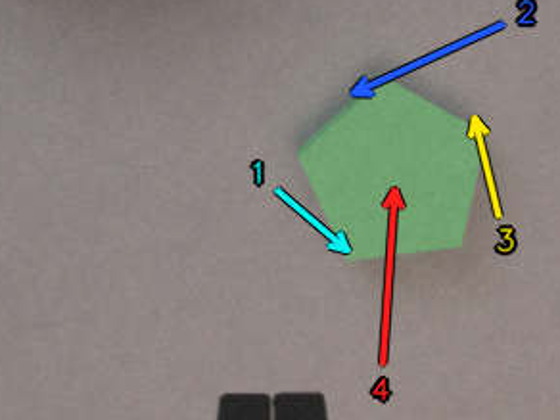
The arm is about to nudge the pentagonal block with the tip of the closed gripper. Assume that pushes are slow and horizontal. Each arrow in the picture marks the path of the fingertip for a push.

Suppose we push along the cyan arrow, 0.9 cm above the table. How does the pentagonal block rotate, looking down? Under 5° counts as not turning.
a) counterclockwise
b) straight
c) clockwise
a
